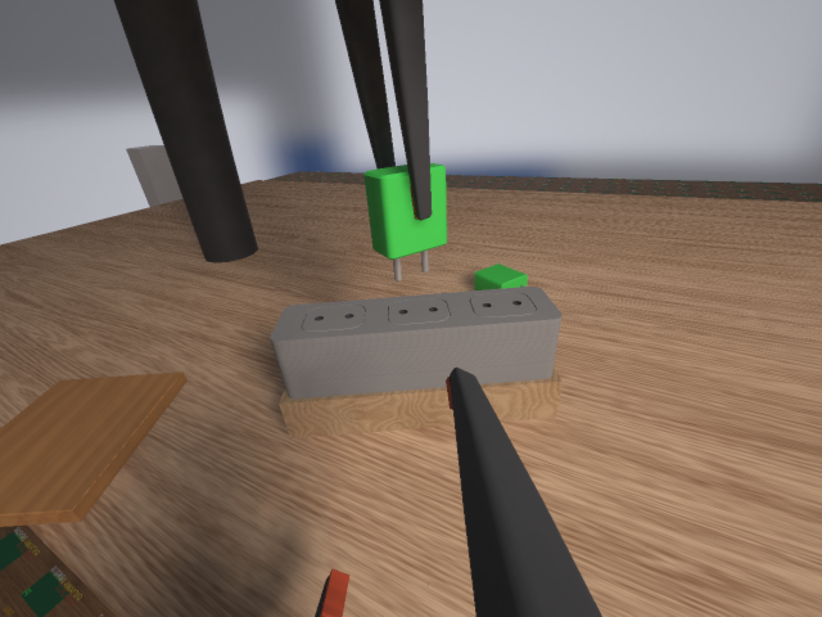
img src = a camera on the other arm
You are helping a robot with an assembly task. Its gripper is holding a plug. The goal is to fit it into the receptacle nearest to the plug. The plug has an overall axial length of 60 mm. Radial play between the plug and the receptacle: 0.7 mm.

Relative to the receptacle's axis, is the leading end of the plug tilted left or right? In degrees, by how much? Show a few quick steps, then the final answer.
Leading end at (412, 275)
50 mm back along its center line: (406, 188)
If it were straight, that would be at (406, 188)
The difference has a component of 0.0 px left
At about 1.89 px/mm, that's 0.0 / 1.89 = 0.0 mm
Its tail end leans asin(0.0 / 50) = 0° that way
Answer: 0°
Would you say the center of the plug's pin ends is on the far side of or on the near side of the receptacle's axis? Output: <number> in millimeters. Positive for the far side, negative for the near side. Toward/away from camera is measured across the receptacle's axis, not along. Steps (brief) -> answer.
Leading end at (412, 275), receptacle at (418, 310)
Gap along the axis ≈ 24.0 mm
Pushed straight in, it lands at (414, 310)
Its miss has a component of 0.1 px to the far side
Scale that way ≈ 0.78 px/mm
Offset = 0.1 / 0.78 = 0.1 mm
Answer: 0.1
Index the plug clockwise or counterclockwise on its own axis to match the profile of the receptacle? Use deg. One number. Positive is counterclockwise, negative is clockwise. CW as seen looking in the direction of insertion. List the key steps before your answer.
Across its leading end, its midline runs from (395, 281) to (428, 270)
Matched to the receptacle, that would run from (392, 277) to (431, 274)
So it's rolled about 30° counterclockwise
Answer: -30
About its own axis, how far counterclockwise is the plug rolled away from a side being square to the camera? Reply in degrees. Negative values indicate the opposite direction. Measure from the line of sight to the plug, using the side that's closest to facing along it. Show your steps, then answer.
Across its leading end, its midline runs from (395, 281) to (428, 270)
Square to the camera, that would run from (392, 277) to (431, 274)
So it's rolled about 31° counterclockwise
Answer: 31
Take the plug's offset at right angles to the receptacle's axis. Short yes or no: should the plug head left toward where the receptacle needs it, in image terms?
No
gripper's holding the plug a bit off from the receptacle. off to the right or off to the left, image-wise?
to the left
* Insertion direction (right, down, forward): [0.07, 0.86, 0.50]
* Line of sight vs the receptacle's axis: 61°
